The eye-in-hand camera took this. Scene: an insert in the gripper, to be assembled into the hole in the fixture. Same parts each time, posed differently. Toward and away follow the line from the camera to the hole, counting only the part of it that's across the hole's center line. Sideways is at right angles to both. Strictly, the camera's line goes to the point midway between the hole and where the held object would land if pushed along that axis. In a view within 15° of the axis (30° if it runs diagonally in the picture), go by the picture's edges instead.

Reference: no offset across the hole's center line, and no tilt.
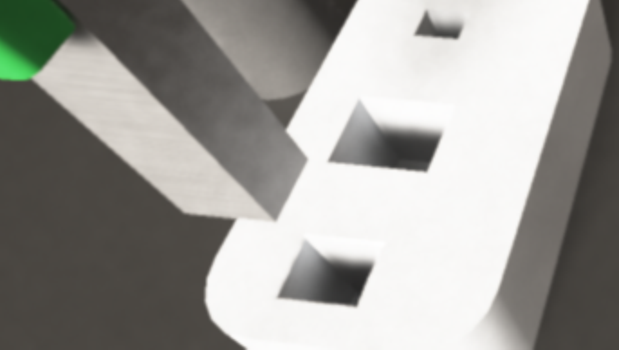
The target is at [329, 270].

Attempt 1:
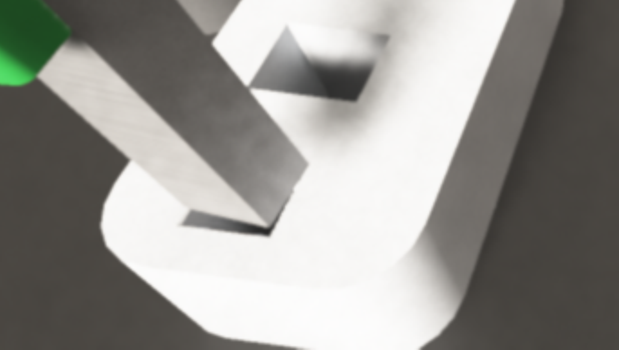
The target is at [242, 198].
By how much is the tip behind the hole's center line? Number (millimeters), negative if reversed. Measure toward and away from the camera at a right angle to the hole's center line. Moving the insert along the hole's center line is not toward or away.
-6.9
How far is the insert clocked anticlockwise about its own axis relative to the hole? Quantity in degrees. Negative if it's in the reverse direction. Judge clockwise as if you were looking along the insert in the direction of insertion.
-6
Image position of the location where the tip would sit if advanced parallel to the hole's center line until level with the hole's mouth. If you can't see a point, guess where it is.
[280, 223]

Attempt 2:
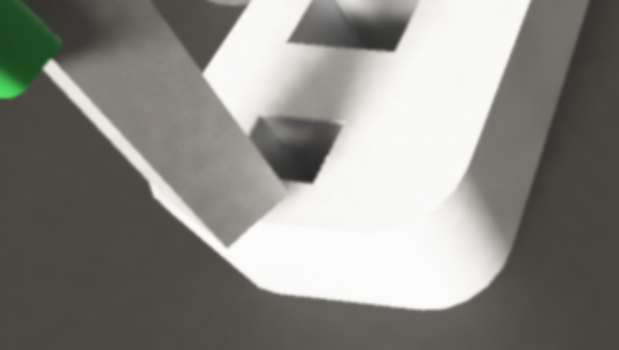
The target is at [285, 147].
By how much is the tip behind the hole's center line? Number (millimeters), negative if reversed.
-4.8
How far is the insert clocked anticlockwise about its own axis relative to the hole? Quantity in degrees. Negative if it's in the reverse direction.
-25
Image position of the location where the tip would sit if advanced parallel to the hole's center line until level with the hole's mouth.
[247, 215]

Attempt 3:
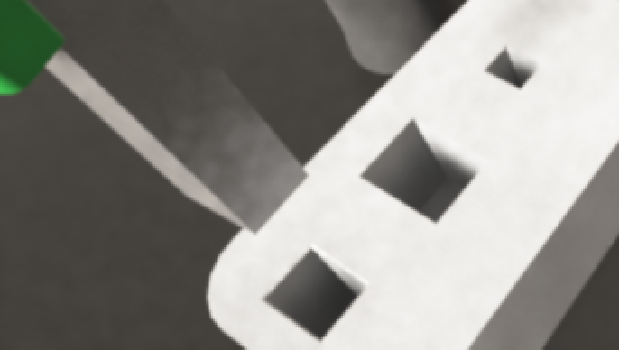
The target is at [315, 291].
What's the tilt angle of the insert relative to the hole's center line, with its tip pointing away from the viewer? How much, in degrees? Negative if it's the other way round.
0
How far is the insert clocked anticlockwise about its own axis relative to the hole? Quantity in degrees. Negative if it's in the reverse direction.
3
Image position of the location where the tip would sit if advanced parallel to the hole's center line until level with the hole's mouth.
[340, 280]

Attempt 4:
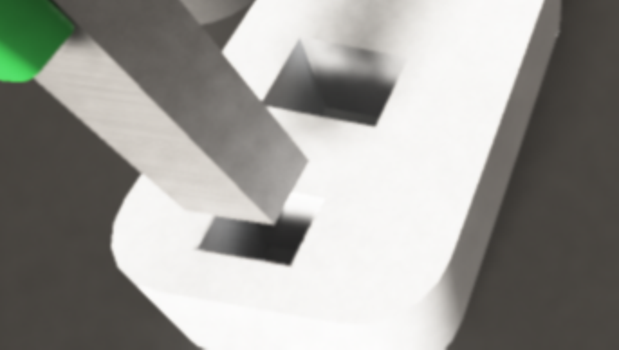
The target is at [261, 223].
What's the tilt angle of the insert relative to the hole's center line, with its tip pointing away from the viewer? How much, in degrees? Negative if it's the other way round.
-9
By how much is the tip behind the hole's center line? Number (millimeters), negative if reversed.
-1.1
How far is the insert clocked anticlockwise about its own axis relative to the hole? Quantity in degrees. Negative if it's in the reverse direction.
-2
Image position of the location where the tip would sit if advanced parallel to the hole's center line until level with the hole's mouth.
[272, 225]

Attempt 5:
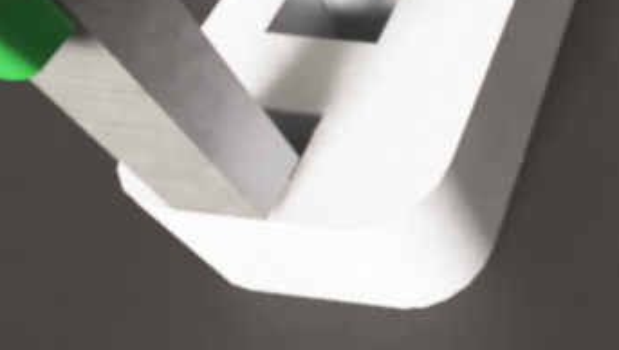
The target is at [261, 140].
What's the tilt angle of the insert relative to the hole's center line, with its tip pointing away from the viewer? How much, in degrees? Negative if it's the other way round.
1
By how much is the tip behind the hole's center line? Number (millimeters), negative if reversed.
-4.4
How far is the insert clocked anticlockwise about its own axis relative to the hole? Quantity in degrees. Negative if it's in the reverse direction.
0
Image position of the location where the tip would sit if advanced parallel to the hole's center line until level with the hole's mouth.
[242, 188]

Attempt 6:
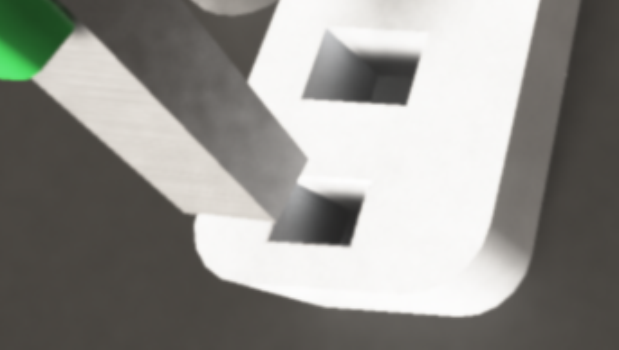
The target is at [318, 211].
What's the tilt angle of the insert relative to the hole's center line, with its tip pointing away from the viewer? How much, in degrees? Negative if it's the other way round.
-5
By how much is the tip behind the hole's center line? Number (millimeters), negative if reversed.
-1.6
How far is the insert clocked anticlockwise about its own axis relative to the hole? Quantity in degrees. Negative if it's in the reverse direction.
-2
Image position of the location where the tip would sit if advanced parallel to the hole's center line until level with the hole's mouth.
[323, 221]

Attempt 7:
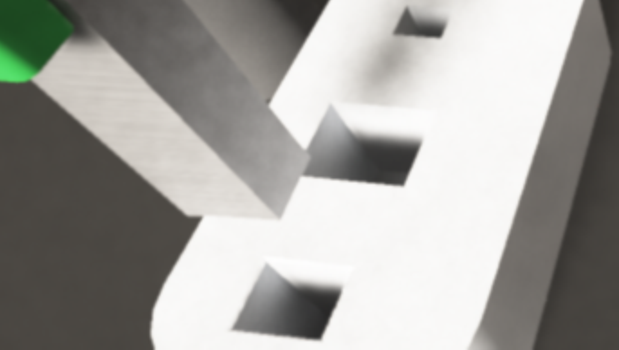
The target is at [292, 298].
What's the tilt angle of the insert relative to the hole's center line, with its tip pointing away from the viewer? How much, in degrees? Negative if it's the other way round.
0
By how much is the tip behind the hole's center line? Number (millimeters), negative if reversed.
5.9
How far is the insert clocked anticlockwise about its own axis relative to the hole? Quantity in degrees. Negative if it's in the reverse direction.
2
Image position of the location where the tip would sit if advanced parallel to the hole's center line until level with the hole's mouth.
[301, 238]
